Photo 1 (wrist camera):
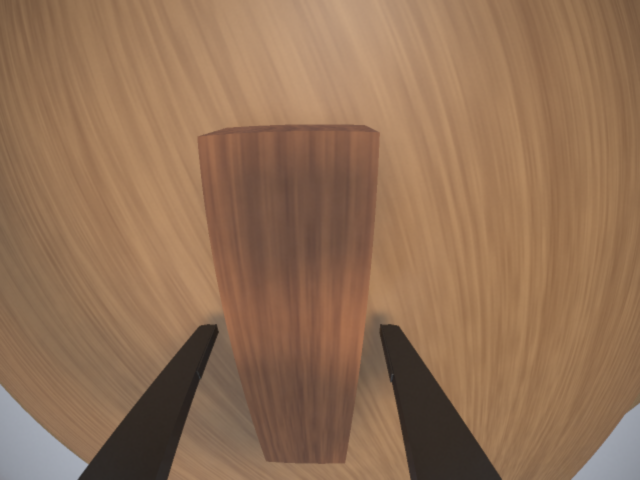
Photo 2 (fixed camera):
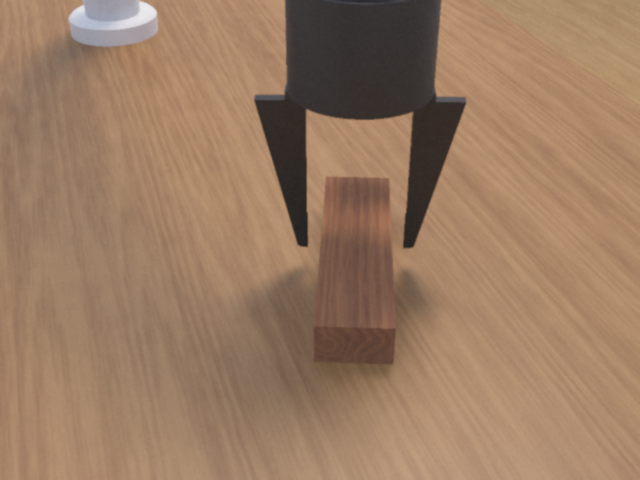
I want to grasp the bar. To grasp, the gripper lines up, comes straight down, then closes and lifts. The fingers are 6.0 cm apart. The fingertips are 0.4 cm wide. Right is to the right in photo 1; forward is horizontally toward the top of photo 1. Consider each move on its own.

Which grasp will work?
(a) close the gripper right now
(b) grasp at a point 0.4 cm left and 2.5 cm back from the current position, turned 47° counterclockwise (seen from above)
(a)

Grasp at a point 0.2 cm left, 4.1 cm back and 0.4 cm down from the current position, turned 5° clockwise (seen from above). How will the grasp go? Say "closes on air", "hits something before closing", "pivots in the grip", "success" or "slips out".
success

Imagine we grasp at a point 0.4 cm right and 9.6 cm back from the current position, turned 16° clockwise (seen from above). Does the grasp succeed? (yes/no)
no

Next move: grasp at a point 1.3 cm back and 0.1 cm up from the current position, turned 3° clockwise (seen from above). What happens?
It's held firmly, and lifts cleanly.

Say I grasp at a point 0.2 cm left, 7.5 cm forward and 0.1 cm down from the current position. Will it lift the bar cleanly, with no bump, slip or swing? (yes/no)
no

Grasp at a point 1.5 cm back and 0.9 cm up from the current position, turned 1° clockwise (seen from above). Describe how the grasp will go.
It's held firmly, and lifts cleanly.
